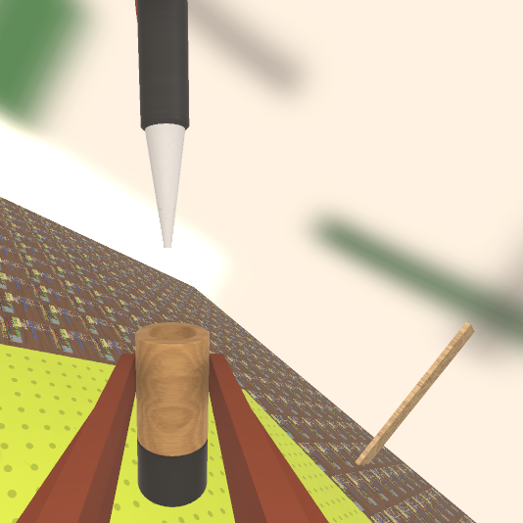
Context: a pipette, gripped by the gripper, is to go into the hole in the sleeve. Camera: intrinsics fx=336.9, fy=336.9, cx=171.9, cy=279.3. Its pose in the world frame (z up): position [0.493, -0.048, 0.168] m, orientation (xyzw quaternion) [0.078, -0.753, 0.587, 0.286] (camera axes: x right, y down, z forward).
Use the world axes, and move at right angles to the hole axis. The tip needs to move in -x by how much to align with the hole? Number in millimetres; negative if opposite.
2

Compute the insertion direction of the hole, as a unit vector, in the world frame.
[-0.50, 0.16, -0.85]

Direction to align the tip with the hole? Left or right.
Right

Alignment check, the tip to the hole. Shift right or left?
Right

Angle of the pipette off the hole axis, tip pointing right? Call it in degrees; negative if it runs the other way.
1.2

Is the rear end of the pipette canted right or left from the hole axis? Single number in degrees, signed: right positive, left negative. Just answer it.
-1.2

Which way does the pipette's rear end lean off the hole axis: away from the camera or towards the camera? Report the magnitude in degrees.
Away, 0.7°

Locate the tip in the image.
(167, 247)

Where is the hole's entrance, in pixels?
(172, 332)

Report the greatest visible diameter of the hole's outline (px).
49 px

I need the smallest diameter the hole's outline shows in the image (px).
15 px

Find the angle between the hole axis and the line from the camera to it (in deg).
72.6°

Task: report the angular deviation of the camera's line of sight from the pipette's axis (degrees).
87.6°

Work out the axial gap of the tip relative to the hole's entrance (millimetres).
27 mm

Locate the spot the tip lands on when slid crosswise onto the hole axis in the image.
(172, 247)

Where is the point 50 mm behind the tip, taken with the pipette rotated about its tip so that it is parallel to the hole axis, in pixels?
(167, 68)

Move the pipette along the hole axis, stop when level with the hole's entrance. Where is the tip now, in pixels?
(167, 333)
